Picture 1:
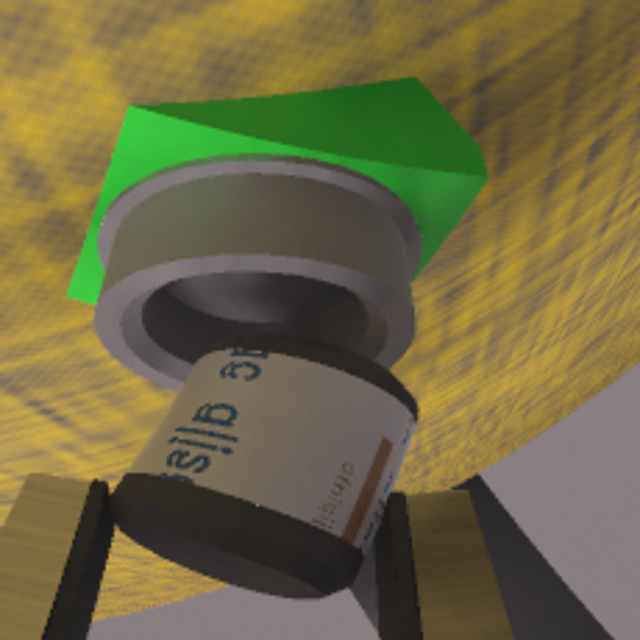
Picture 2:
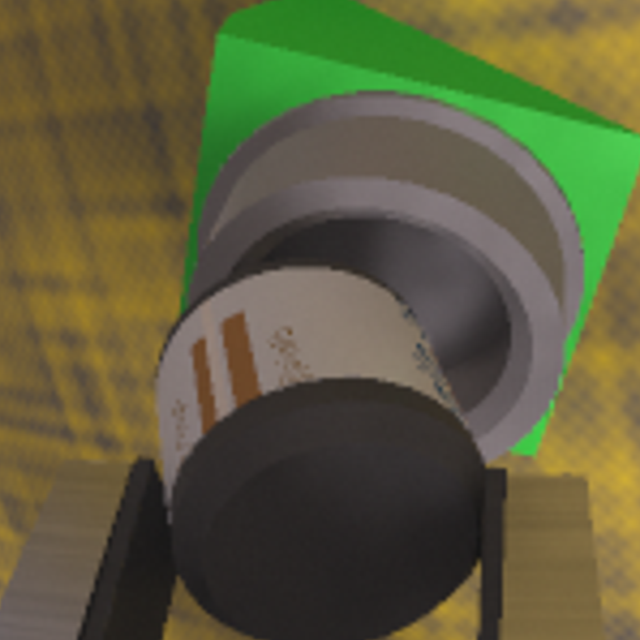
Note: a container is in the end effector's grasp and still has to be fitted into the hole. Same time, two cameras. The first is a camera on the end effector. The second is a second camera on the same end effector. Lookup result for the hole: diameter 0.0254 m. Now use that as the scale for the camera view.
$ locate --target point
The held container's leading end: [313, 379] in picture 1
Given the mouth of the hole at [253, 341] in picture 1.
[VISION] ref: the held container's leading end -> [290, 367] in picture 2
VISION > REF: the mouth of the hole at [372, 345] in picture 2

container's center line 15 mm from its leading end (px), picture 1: [259, 489]
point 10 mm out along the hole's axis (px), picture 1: [248, 413]
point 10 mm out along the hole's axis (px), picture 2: [357, 416]
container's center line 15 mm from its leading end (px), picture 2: [319, 471]
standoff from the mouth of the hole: 5 mm
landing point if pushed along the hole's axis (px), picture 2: [300, 336]
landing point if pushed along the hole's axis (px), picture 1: [313, 346]
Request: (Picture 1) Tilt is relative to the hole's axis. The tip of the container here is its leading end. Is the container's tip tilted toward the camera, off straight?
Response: Yes.
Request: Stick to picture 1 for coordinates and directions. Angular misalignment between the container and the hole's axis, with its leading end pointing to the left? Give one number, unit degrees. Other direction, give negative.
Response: -19.6
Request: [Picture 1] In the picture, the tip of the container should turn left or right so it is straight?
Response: left
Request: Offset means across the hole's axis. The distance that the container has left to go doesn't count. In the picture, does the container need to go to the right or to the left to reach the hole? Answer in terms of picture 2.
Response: It needs to go to the right.
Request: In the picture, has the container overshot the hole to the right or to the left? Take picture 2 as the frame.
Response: It has overshot to the left.
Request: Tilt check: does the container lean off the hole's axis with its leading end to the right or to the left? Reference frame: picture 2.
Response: left
